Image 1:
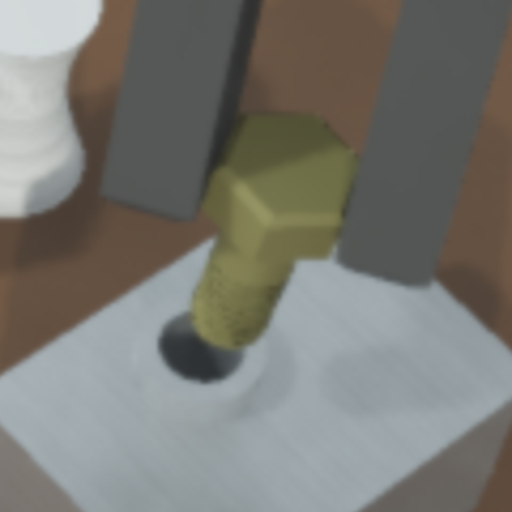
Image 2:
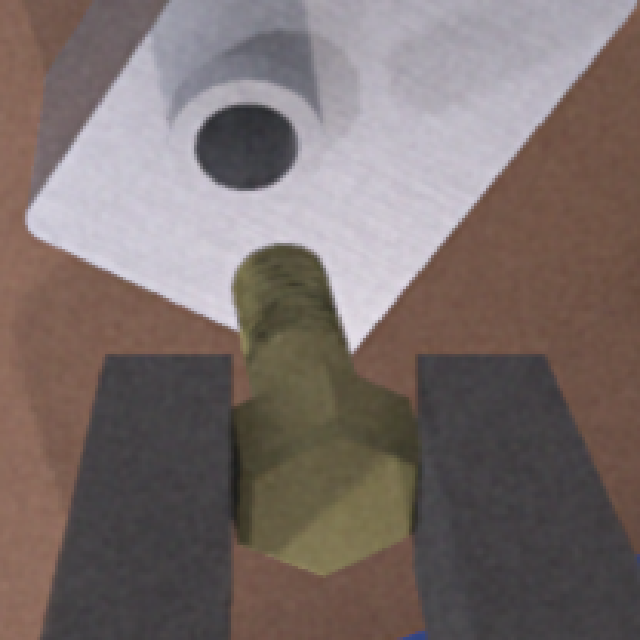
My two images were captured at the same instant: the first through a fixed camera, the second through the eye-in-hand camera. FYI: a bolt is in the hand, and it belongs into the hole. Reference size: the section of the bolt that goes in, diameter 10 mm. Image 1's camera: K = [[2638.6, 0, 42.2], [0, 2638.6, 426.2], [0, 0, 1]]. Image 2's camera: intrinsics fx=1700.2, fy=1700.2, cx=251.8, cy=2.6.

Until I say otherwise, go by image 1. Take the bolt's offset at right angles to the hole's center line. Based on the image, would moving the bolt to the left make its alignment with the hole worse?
No
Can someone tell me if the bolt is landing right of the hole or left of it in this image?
It's landing right of it.
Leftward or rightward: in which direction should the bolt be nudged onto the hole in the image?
Leftward
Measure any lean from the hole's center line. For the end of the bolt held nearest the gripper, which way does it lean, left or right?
right
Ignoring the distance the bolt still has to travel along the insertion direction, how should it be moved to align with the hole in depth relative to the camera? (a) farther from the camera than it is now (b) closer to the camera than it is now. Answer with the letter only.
a
